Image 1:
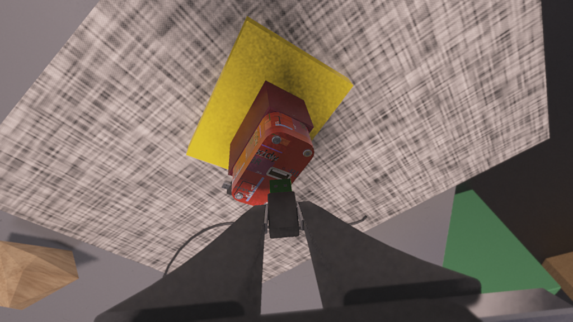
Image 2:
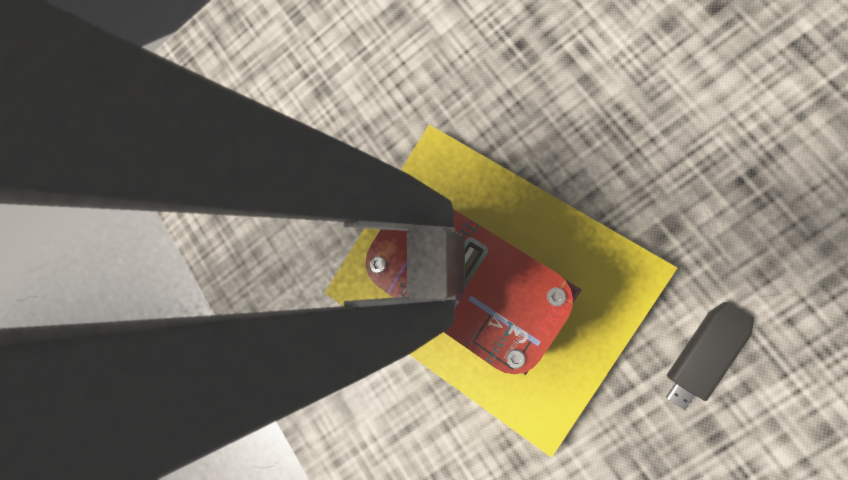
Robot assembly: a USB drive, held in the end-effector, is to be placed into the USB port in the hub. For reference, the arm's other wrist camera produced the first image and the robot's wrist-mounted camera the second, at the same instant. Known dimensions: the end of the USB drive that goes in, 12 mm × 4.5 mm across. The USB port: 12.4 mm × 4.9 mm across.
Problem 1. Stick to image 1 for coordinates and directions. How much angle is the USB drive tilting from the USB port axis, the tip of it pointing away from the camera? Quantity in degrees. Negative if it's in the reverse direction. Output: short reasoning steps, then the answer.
If it were straight, the USB drive would be seen about 44° from end-on
It's seen about 43° from end-on
Its back end leans 44 - 43 = 1° toward the camera, so its tip points away from the camera
=> 1
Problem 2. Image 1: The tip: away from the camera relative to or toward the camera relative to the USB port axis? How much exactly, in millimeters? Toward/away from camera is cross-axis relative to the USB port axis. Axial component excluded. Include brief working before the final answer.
Tip at (280, 181), USB port at (279, 174)
Gap along the axis ≈ 7.5 mm
Pushed straight in, it lands at (278, 172)
Its miss has a component of 1.5 px toward the camera
Scale that way ≈ 1.25 px/mm
Offset = 1.5 / 1.25 = 1.2 mm
=> Toward, 1.2 mm
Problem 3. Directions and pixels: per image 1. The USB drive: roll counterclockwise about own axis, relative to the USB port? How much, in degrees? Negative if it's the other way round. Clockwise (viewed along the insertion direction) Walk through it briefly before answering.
Across its tip, its midline runs from (269, 182) to (290, 180)
Matched to the USB port, that would run from (270, 178) to (289, 185)
So it's rolled about 33° counterclockwise
=> 33
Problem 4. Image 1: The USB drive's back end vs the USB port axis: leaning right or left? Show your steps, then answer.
Tip at (280, 181)
30 mm back along its center line: (283, 224)
If it were straight, that would be at (286, 224)
The difference has a component of 2.6 px left
At about 2.07 px/mm, that's 2.6 / 2.07 = 1.3 mm
Its back end leans asin(1.3 / 30) = 2° that way, so its tip points right
=> Left
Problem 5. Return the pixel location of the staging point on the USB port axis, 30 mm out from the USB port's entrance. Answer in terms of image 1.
(284, 213)
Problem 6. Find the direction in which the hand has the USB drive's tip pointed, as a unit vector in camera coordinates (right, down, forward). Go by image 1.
[-0.08, -0.63, 0.77]
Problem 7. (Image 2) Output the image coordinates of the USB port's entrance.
(465, 263)
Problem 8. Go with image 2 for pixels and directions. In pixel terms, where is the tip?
(456, 263)
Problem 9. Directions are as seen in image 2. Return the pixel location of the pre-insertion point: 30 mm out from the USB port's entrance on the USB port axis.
(445, 258)
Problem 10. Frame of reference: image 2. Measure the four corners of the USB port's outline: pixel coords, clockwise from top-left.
(469, 240), (484, 250), (460, 287), (446, 277)
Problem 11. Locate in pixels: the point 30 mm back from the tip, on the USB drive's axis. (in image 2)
(431, 263)
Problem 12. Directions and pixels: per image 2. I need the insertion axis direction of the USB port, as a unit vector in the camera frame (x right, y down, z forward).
[0.23, 0.09, 0.97]
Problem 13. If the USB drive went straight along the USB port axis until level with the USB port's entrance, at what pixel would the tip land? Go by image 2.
(461, 264)
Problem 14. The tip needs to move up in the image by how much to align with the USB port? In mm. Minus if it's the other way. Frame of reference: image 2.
0.1
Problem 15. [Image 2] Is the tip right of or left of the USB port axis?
Left
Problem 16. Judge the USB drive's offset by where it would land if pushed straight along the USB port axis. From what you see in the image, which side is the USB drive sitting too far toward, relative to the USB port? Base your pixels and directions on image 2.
The left
